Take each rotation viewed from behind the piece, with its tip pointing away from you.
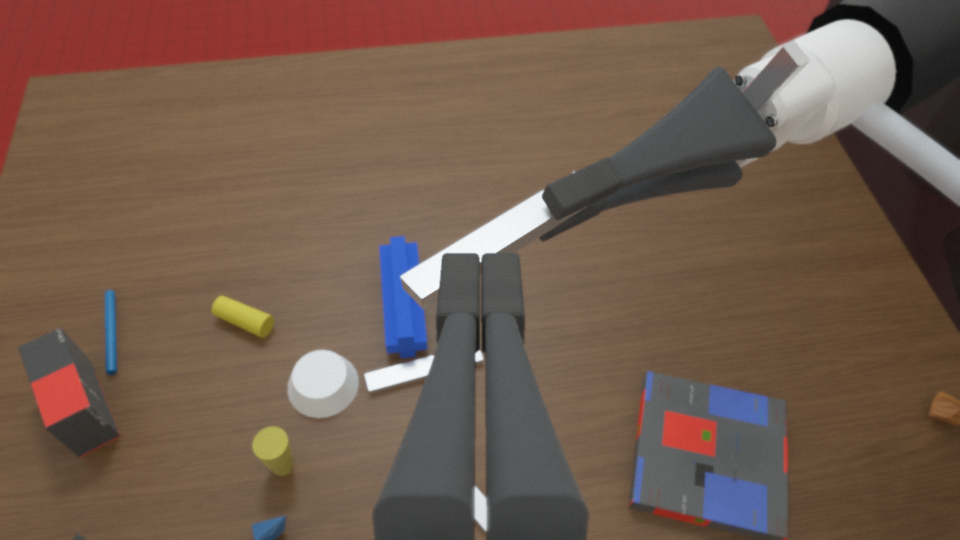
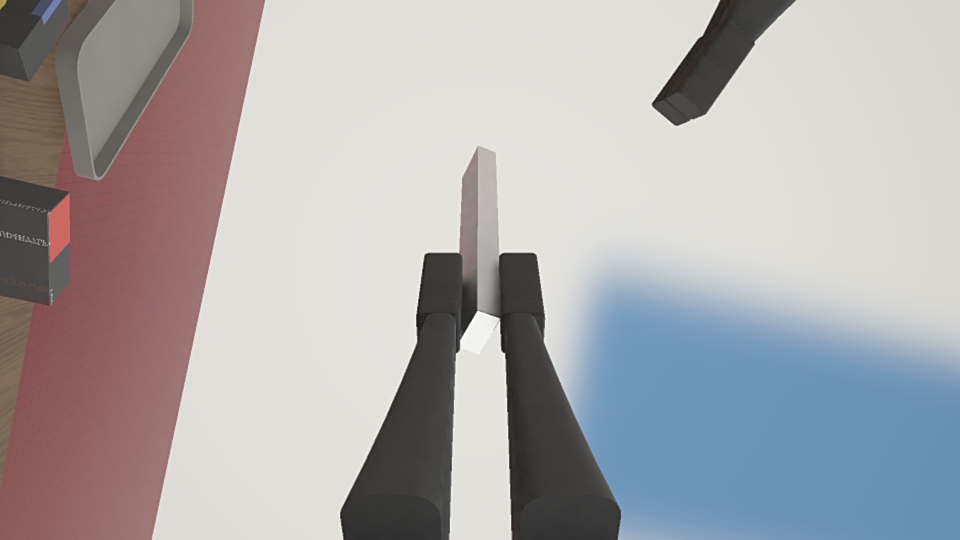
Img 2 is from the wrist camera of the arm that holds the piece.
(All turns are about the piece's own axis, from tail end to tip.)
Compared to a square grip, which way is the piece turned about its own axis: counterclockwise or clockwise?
clockwise
